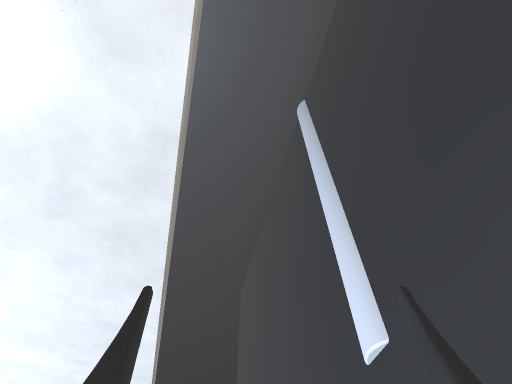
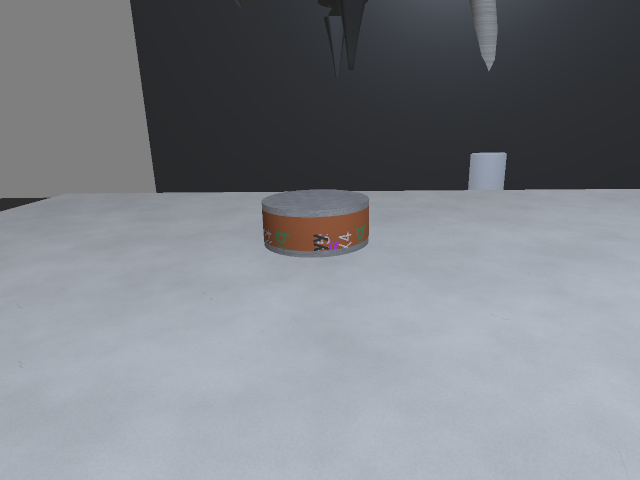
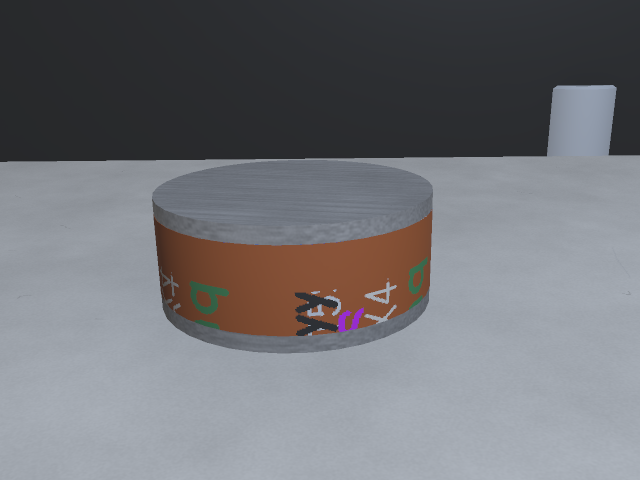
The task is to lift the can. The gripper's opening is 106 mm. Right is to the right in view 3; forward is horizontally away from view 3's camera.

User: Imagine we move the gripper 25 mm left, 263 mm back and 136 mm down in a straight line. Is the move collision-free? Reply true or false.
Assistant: false
